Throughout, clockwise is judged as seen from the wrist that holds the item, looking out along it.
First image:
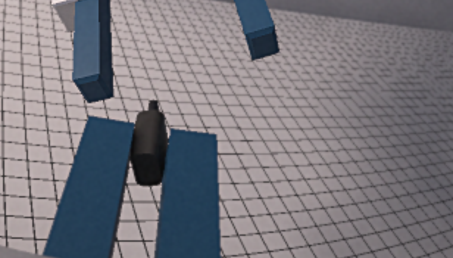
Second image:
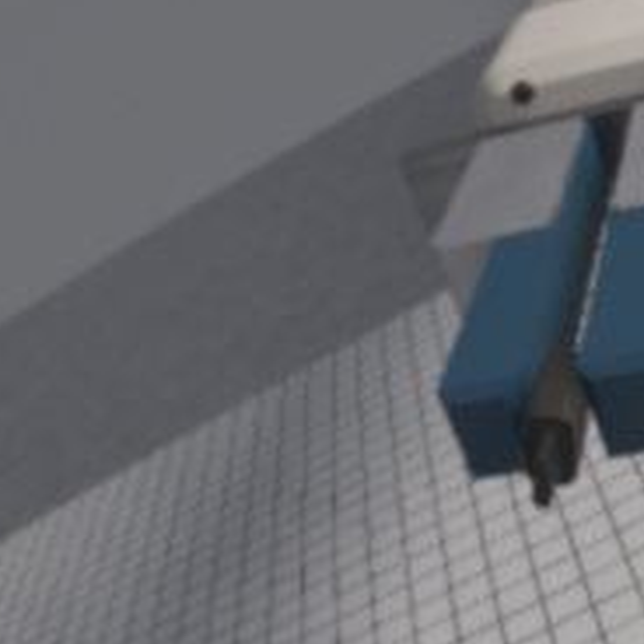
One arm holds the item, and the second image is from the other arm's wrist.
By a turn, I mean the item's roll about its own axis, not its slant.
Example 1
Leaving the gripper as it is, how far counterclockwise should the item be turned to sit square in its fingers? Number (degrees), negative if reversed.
-15
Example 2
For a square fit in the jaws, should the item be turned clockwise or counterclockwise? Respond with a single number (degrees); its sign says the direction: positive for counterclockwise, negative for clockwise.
-15
